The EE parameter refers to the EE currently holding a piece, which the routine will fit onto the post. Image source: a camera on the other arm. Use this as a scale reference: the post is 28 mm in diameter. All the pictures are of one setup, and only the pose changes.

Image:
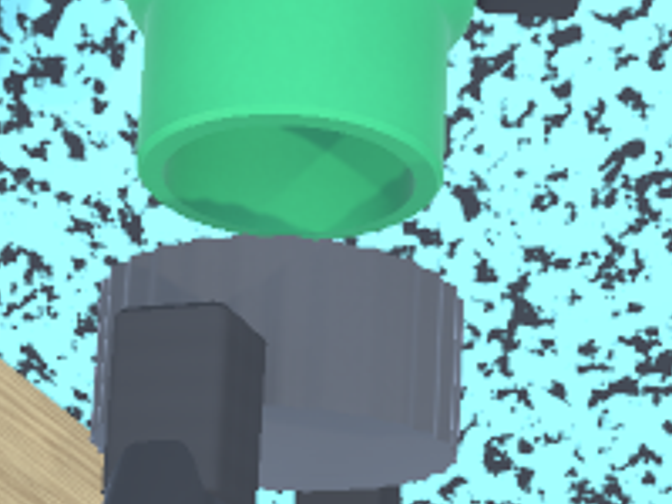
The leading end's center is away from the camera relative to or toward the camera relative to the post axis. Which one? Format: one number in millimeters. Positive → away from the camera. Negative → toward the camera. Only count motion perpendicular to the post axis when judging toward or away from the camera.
0.0
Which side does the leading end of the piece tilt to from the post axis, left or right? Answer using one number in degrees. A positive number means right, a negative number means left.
0
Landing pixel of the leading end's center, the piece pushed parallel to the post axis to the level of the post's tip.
x=288, y=183
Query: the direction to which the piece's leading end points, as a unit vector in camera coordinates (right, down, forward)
[0.06, -0.99, 0.14]

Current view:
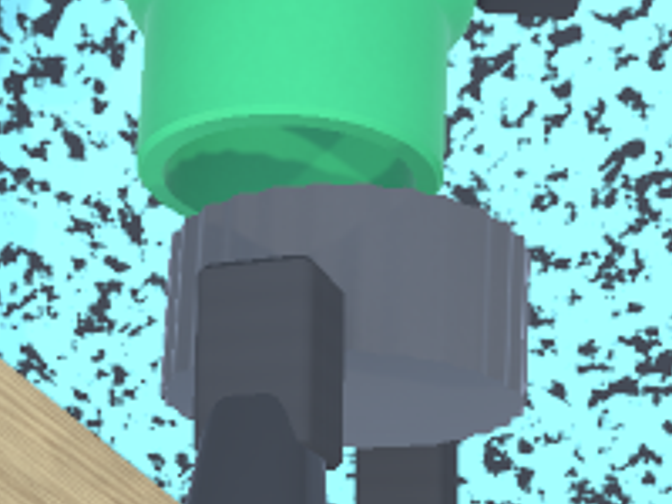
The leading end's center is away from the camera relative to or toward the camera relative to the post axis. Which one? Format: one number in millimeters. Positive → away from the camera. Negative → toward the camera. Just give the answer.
0.9
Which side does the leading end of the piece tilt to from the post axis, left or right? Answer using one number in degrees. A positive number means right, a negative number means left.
0
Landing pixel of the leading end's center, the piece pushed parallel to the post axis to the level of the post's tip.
x=351, y=190
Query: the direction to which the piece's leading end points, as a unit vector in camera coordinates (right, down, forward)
[0.06, -0.99, 0.14]
